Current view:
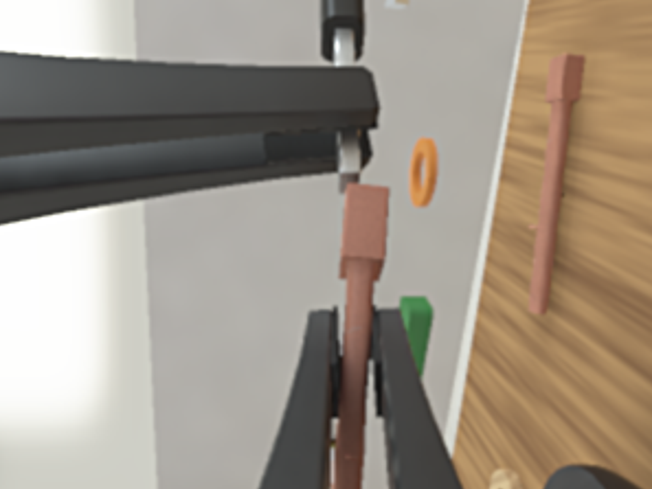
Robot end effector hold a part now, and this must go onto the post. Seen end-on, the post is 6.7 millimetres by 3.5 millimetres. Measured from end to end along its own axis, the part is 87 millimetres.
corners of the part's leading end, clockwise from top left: (347, 181), (390, 185), (382, 214), (343, 210)

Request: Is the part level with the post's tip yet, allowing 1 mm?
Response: yes

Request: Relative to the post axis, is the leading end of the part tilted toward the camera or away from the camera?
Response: toward

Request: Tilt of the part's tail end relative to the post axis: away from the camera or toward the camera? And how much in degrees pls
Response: away, 5°
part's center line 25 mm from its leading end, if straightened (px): (372, 323)
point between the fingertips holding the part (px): (355, 330)

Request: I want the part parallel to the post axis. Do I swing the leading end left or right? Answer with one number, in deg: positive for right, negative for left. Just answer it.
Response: -6

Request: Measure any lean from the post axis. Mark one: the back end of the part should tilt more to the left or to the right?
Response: right

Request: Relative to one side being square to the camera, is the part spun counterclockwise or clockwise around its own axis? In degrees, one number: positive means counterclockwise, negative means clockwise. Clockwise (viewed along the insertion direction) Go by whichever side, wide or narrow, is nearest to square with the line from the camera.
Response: -3
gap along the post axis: 1.0 mm
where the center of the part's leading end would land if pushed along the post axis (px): (365, 194)
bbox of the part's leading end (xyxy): [343, 181, 390, 214]

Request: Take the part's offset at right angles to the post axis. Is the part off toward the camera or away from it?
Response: away

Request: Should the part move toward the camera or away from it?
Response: toward
